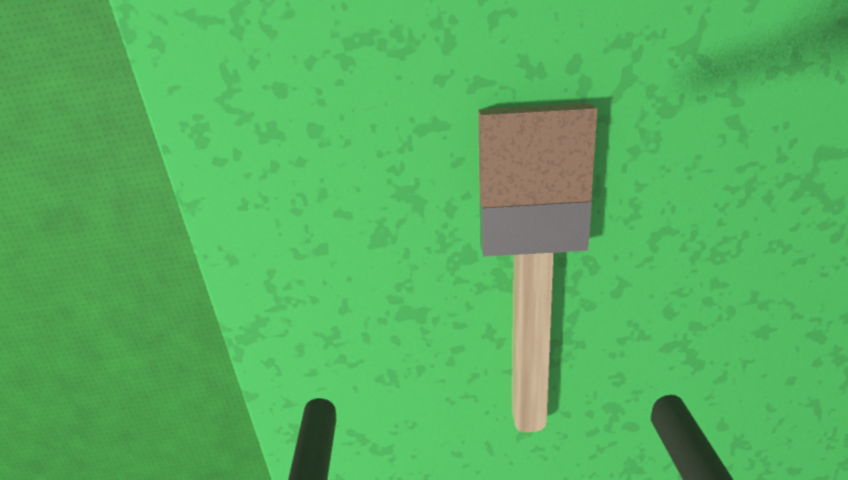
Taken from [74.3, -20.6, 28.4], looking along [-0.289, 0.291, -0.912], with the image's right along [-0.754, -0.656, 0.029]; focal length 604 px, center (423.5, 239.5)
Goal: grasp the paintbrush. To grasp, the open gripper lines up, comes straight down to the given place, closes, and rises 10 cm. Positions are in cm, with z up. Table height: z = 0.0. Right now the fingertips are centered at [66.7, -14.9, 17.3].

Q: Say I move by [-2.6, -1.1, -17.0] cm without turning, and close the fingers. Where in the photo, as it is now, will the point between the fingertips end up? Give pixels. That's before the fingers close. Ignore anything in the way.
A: [501, 195]

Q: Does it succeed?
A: No.

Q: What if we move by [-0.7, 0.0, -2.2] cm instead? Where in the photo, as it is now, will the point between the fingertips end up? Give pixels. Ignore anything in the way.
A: [501, 369]

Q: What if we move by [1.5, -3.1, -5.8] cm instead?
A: [502, 192]

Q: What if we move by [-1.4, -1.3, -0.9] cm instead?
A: [567, 383]

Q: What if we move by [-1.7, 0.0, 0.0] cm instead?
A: [545, 447]

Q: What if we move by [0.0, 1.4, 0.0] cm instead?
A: [455, 446]

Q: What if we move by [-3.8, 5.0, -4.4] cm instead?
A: [454, 472]

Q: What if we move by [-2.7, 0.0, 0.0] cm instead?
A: [573, 467]
